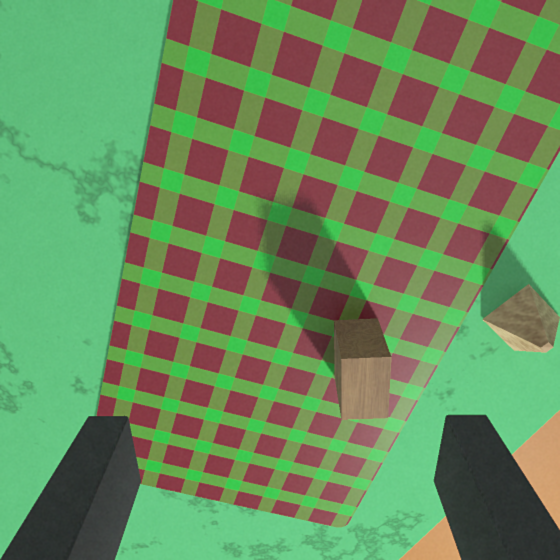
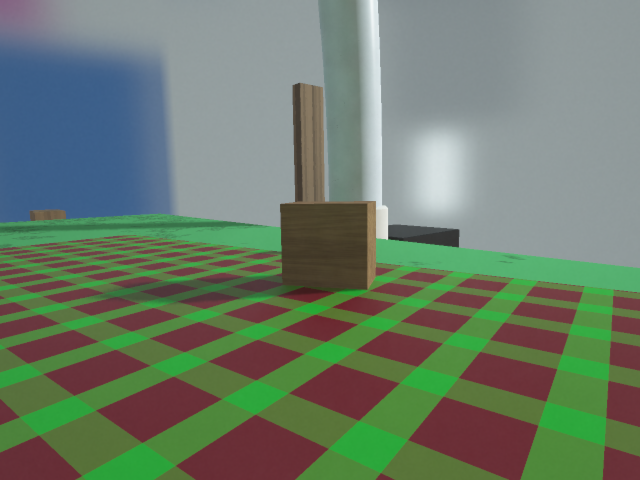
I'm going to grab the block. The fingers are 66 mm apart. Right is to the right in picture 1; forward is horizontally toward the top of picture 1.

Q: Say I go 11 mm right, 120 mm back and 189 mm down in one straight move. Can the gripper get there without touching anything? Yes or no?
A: No
